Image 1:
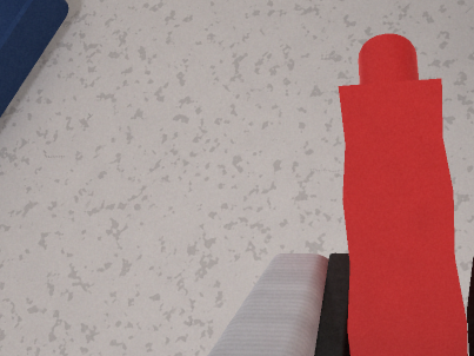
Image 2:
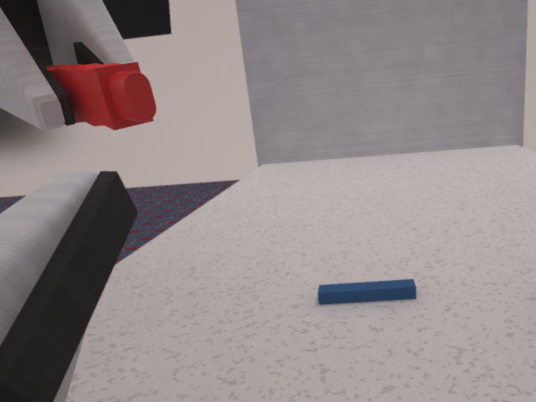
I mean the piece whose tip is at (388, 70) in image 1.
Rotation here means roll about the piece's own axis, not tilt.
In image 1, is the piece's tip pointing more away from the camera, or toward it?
Away
